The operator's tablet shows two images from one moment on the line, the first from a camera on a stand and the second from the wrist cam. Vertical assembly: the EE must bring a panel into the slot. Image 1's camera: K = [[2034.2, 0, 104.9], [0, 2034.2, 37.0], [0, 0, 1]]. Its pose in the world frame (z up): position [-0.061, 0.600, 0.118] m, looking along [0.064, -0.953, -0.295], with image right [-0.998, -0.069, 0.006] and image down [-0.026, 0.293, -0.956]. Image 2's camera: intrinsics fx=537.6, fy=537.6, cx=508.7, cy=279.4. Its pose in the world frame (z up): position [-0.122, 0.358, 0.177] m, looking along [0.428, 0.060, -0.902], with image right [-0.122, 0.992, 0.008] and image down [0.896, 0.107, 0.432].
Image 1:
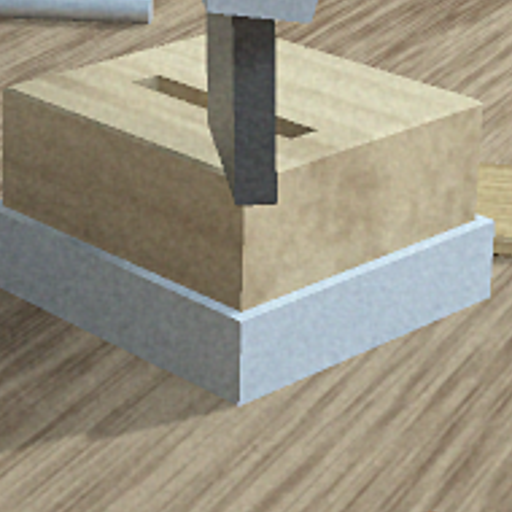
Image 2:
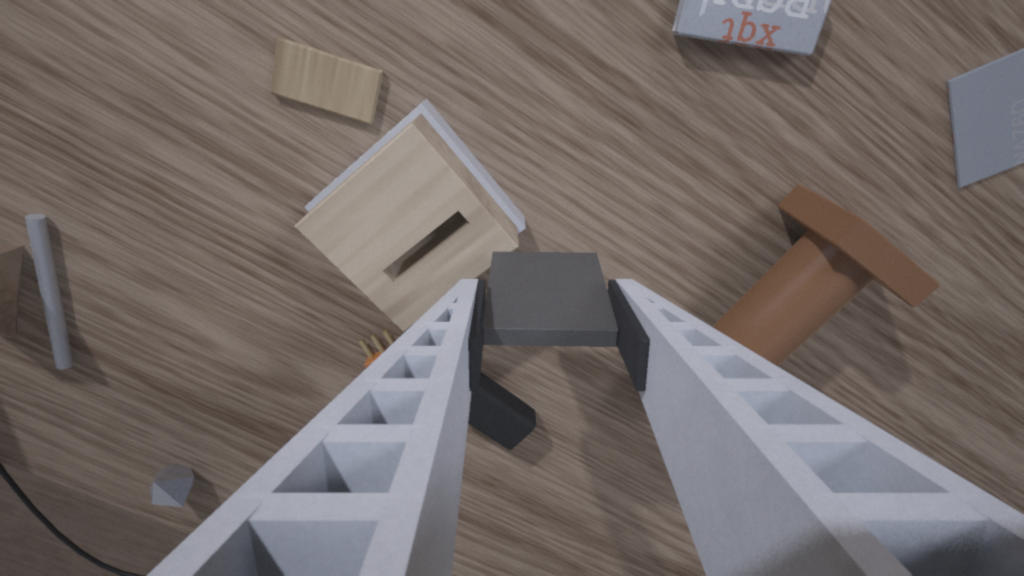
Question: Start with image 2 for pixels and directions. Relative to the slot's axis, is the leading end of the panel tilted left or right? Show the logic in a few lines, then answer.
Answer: Leading end at (544, 259)
30 mm back along its center line: (548, 312)
If it were straight, that would be at (552, 309)
The difference has a component of 4.0 px left
At about 4.16 px/mm, that's 4.0 / 4.16 = 1.0 mm
Its tail end leans asin(1.0 / 30) = 2° that way, so its leading end points right
So: Right

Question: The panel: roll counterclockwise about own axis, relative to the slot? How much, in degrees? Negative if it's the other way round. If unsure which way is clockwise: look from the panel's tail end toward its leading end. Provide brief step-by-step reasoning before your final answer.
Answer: Across its leading end, its midline runs from (492, 258) to (596, 259)
Matched to the slot, that would run from (504, 286) to (586, 229)
So it's rolled about 39° clockwise
So: -39

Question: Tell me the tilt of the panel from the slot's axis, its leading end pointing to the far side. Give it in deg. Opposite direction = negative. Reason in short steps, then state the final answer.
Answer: If it were straight, the panel would be seen about 24° from end-on
It's seen about 26° from end-on
Its tail end leans 26 - 24 = 2° to the far side, so its leading end points to the near side
So: -2

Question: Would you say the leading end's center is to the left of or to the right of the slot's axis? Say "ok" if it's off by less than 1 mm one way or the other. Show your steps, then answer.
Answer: Leading end at (544, 259), slot at (425, 247)
Gap along the axis ≈ 5.0 mm
Pushed straight in, it lands at (543, 252)
Its miss has a component of 117.8 px right
Scale that way ≈ 3.38 px/mm
Offset = 117.8 / 3.38 = 34.9 mm
So: Right
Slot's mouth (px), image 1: (221, 105)
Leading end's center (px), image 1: (240, 162)
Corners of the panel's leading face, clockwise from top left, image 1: (207, 125), (244, 123), (277, 204), (235, 206)
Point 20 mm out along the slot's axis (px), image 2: (415, 276)
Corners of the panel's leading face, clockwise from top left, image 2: (492, 251), (596, 252), (595, 266), (492, 265)
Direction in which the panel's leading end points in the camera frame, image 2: [0.03, -0.46, 0.89]
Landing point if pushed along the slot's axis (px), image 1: (239, 202)
